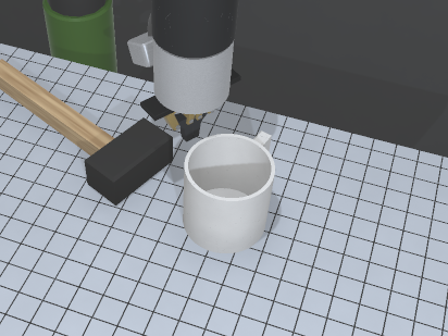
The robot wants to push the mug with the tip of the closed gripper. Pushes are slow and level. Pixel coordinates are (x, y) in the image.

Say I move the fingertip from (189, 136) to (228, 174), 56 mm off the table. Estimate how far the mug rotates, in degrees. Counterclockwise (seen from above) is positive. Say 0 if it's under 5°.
0
